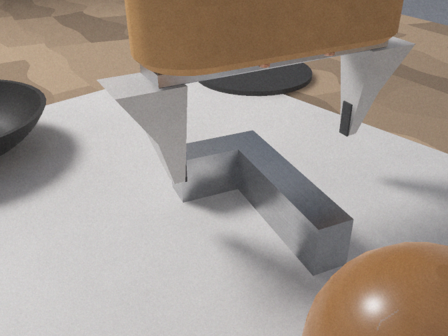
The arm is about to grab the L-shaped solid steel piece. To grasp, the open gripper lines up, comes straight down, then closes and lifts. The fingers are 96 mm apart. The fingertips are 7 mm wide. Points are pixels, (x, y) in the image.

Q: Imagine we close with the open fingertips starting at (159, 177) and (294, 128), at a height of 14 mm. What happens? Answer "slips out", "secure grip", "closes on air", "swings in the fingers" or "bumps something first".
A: slips out
